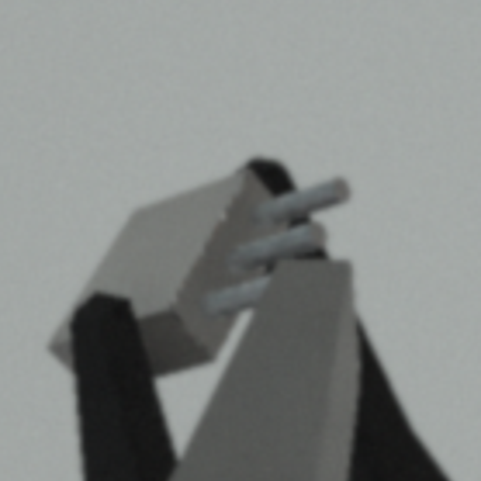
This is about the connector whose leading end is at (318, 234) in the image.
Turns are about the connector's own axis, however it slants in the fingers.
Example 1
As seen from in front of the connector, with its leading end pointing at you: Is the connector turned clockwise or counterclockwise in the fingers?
counterclockwise
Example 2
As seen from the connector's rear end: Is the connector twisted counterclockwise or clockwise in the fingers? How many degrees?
clockwise, 12°
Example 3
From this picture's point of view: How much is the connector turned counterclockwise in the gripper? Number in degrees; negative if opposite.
12
